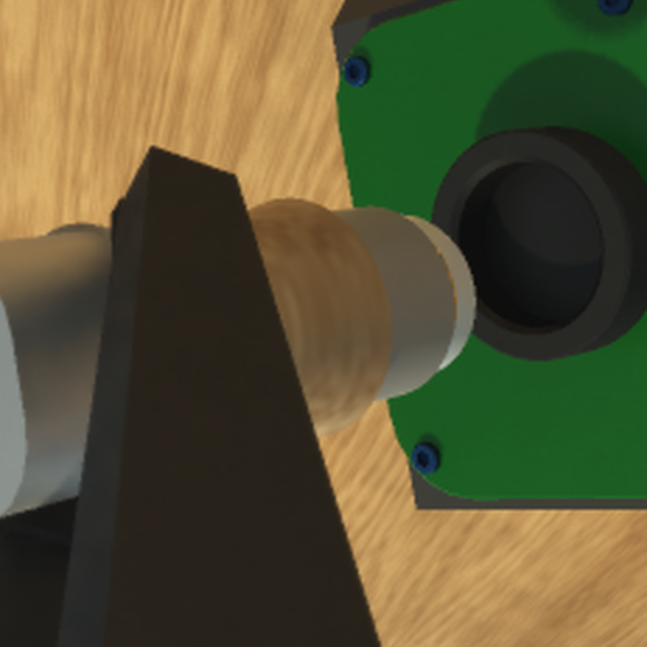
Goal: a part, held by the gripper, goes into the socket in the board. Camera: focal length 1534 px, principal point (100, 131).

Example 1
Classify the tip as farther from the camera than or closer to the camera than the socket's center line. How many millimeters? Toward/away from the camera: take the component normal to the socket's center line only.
1.4 mm farther
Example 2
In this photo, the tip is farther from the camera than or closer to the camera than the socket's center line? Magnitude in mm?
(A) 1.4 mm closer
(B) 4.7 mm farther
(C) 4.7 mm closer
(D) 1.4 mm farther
D
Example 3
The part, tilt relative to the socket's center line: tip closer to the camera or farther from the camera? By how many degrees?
1 degree farther
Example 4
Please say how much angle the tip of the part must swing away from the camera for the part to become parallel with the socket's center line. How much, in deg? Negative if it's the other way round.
-1
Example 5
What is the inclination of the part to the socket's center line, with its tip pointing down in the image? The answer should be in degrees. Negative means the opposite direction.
0
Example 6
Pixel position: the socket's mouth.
(523, 245)
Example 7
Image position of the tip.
(411, 294)
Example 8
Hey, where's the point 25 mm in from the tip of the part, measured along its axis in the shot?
(253, 325)
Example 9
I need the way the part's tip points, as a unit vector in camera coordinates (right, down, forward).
[0.75, -0.05, 0.66]
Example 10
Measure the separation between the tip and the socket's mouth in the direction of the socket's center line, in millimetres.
20.0
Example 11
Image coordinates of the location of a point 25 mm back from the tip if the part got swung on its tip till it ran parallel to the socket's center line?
(250, 323)
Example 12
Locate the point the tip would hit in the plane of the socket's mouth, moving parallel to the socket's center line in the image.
(518, 274)
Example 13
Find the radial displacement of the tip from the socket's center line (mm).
3.5
